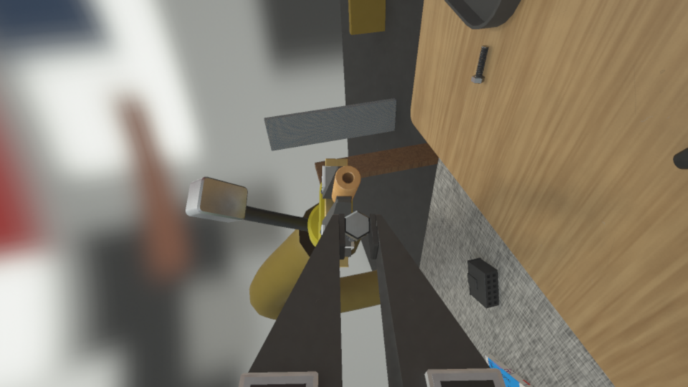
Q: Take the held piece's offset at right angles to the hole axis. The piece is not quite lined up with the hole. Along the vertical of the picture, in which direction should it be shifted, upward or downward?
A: Upward
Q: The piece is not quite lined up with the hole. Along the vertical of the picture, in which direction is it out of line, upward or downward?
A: Downward
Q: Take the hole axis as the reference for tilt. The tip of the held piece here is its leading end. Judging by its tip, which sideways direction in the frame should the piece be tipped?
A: Left
